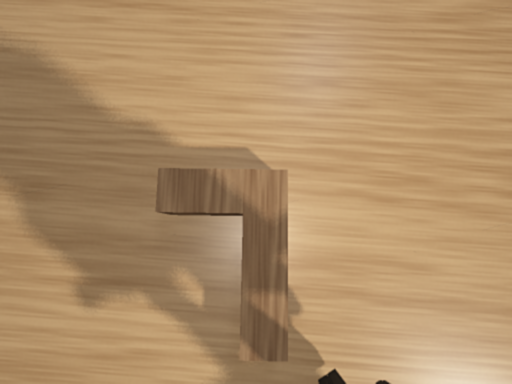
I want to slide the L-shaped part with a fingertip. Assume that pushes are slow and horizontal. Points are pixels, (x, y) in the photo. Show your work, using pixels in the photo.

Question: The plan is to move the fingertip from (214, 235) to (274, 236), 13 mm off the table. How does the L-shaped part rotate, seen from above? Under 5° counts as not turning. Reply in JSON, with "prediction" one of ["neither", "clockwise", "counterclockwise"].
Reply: Center of mass: (244, 236)
The line of the push goes through the center of mass.
That leaves almost no lever to turn it.
Answer: {"prediction": "neither"}
